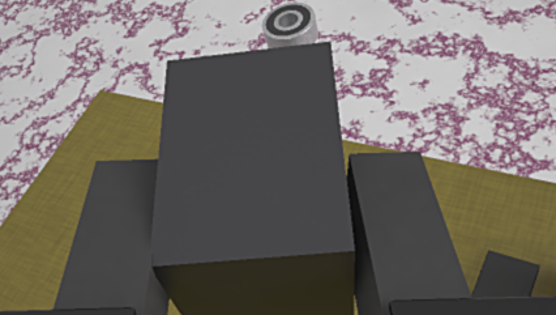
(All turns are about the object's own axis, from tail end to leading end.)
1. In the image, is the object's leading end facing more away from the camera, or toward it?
away
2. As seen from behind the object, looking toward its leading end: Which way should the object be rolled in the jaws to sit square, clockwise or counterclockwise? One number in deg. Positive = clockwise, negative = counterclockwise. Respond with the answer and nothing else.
7
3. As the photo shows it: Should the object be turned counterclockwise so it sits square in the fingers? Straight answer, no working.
no
